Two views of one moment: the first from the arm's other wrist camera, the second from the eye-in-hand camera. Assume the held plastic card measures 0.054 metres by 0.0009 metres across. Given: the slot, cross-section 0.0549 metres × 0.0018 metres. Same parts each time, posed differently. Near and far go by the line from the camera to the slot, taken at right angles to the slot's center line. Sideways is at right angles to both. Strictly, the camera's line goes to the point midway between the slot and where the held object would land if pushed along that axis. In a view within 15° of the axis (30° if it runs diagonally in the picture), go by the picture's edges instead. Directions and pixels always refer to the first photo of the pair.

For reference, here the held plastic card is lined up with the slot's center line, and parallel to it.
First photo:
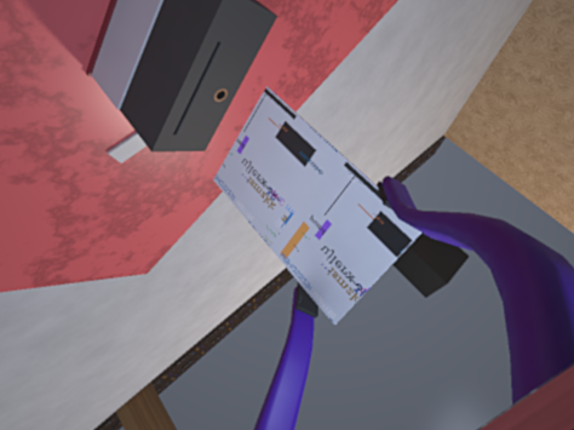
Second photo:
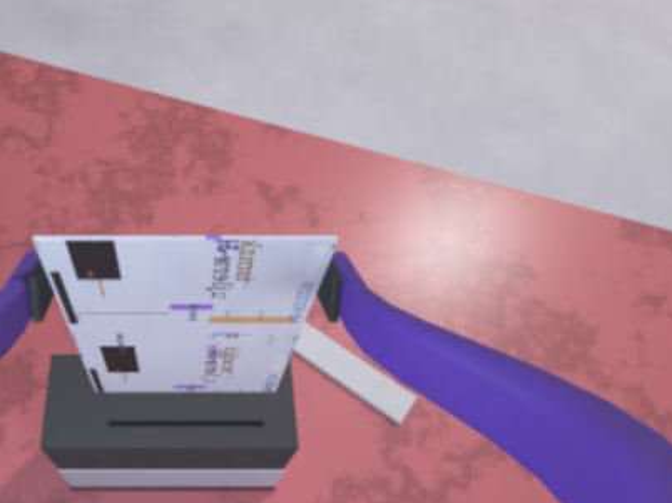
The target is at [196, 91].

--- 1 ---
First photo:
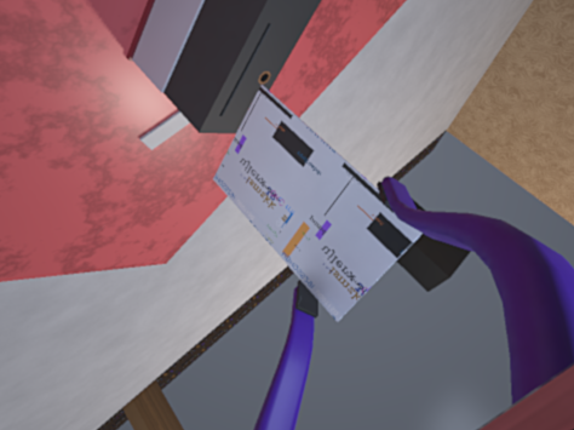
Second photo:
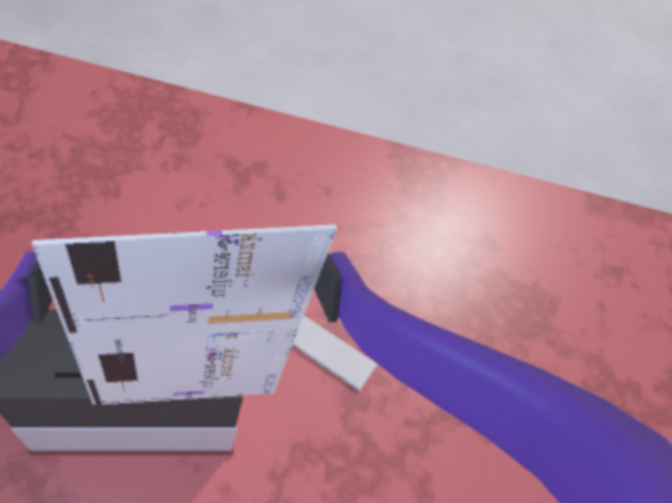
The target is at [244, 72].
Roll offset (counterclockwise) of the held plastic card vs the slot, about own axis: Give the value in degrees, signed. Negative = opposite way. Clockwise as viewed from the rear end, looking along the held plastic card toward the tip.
4
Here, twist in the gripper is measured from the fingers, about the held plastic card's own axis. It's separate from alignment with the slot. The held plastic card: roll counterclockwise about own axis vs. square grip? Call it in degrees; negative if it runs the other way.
4
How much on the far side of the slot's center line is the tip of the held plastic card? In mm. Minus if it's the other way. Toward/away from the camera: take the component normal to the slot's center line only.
-8.3
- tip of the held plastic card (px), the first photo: [235, 135]
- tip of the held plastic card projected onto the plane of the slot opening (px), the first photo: [200, 98]

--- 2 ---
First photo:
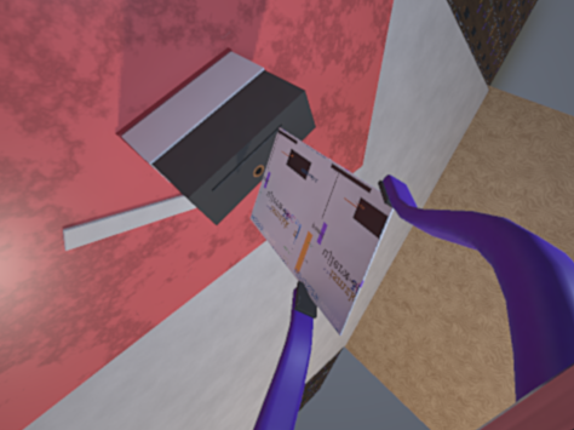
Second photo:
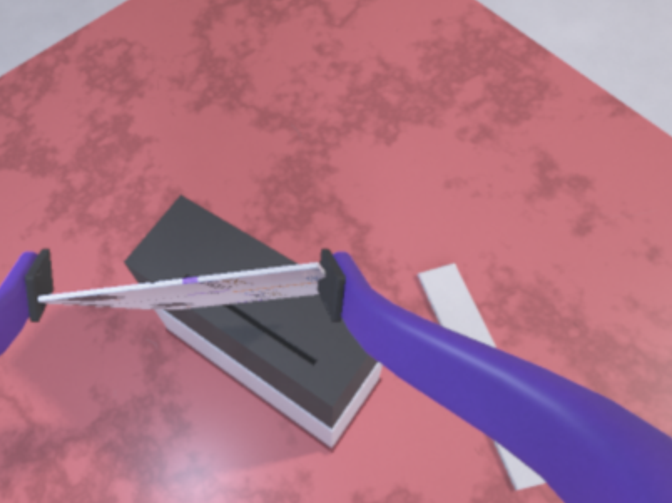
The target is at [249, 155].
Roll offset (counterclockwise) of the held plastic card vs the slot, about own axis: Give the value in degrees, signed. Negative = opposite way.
40
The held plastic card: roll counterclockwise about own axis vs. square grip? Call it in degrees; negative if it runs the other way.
6
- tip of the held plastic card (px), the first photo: [264, 174]
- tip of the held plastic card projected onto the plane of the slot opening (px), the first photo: [246, 160]

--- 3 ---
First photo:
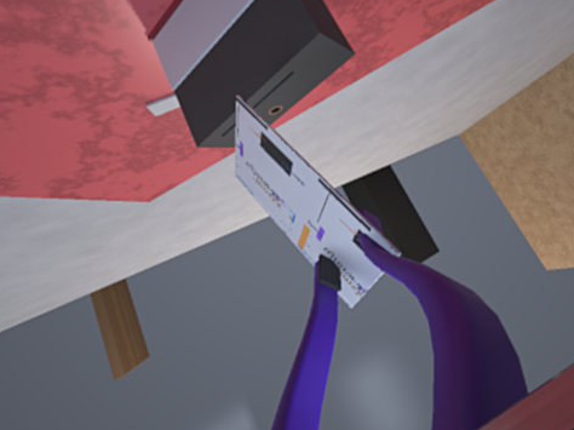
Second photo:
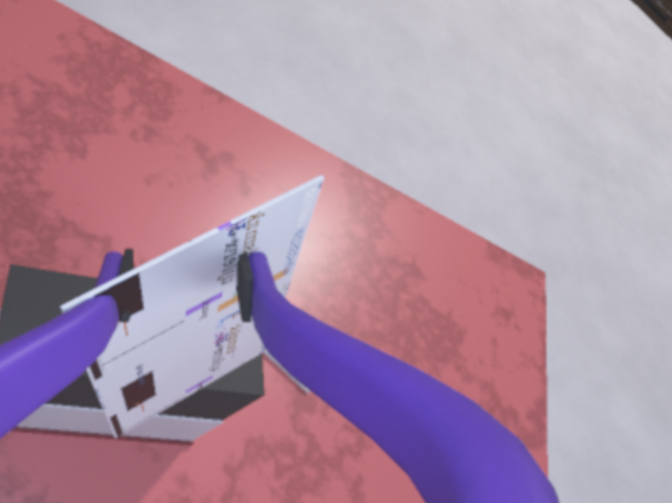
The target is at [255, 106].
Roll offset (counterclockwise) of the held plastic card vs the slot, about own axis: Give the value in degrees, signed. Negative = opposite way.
31
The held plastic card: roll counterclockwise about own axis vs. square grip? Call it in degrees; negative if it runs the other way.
31
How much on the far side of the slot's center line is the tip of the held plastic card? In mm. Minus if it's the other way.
-6.9
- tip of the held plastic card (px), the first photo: [236, 140]
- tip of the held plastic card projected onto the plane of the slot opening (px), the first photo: [223, 112]

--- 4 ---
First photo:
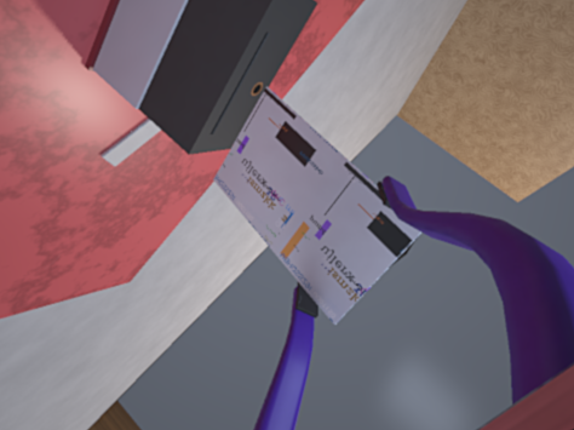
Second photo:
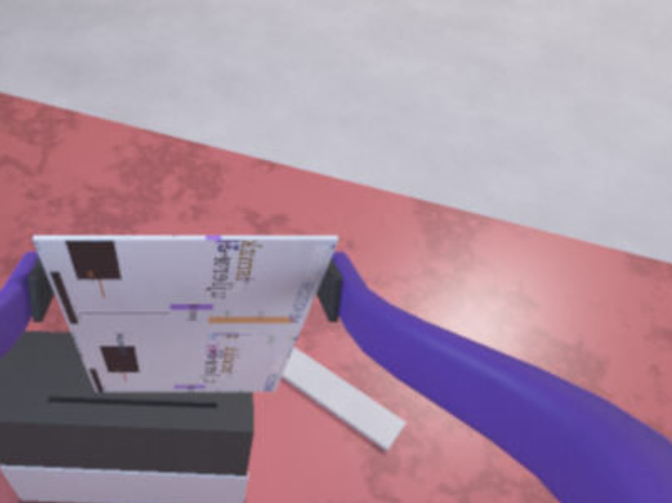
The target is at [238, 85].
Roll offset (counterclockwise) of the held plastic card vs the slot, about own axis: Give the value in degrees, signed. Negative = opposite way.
3
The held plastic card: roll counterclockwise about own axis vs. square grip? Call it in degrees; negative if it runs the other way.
0
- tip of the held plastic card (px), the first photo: [238, 135]
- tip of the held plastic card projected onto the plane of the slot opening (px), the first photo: [217, 117]

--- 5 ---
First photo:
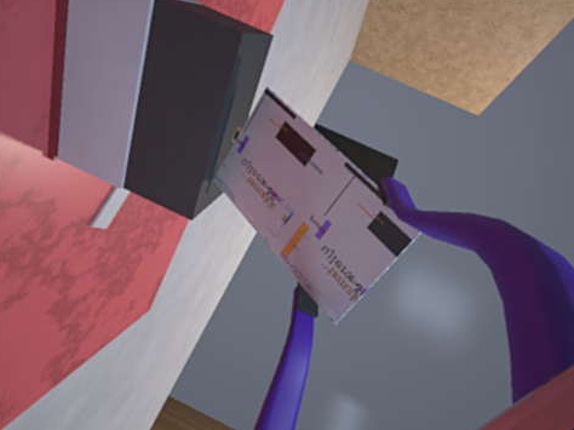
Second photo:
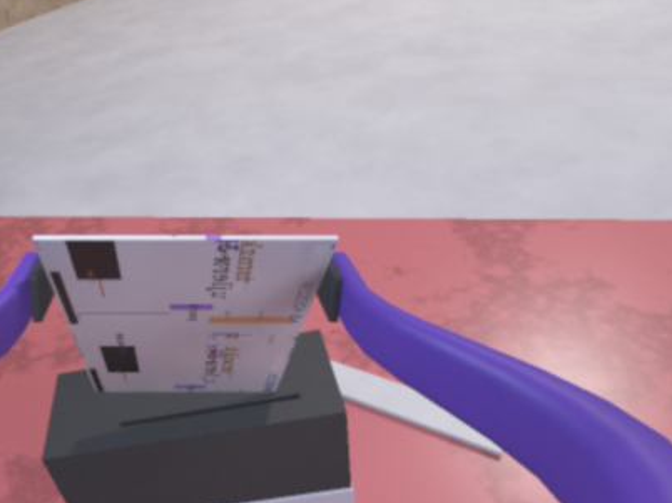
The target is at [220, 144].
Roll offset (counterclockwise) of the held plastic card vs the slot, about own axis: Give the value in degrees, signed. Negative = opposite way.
-5
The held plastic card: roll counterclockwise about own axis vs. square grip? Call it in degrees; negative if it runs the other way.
0
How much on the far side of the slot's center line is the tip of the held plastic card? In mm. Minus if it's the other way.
1.2
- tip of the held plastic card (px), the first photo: [238, 135]
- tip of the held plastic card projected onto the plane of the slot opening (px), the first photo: [228, 131]
